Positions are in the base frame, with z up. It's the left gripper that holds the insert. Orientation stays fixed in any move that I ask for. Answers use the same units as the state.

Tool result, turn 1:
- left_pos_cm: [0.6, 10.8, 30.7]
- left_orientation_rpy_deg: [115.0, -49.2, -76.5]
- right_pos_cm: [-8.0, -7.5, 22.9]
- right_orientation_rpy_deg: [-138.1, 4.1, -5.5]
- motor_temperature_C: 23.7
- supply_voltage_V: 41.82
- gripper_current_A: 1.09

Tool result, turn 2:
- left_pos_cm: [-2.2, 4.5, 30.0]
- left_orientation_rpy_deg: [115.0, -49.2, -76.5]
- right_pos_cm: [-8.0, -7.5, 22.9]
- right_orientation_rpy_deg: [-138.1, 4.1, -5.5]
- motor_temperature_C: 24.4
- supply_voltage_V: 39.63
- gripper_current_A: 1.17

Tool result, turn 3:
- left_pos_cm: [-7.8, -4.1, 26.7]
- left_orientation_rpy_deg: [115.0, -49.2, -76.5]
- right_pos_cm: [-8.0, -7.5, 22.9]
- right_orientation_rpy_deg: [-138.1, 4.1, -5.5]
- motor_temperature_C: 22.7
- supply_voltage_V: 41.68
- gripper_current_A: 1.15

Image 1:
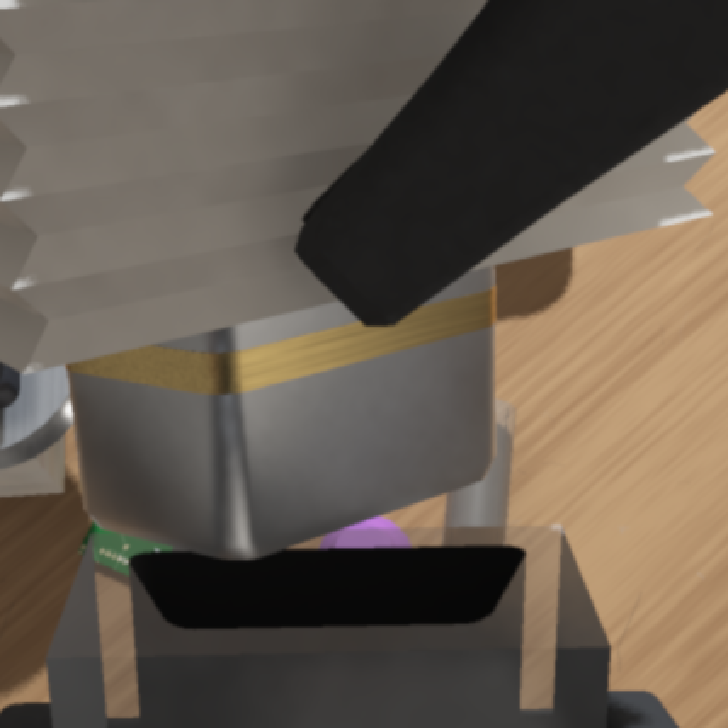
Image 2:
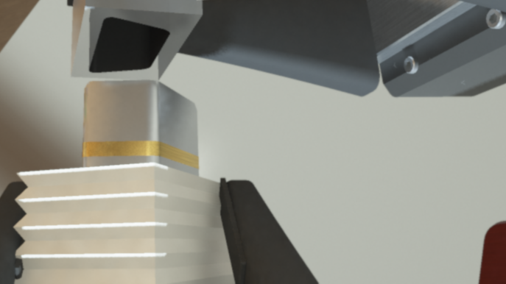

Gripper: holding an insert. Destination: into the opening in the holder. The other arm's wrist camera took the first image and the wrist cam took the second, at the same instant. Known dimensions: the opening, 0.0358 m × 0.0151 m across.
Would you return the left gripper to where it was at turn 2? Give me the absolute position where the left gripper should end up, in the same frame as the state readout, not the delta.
[-2.2, 4.5, 30.0]
